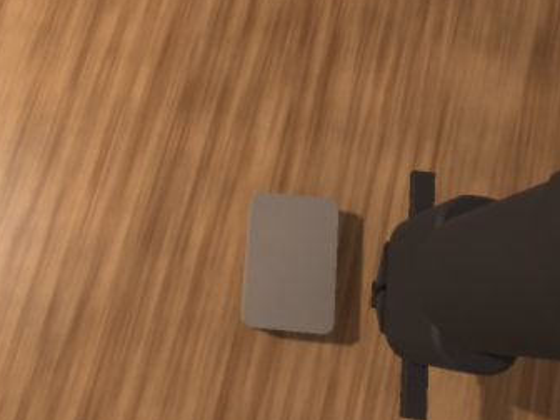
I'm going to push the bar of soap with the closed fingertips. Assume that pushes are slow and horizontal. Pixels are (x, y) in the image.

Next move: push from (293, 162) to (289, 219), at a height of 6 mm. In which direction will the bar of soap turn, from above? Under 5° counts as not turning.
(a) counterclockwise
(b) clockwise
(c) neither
c
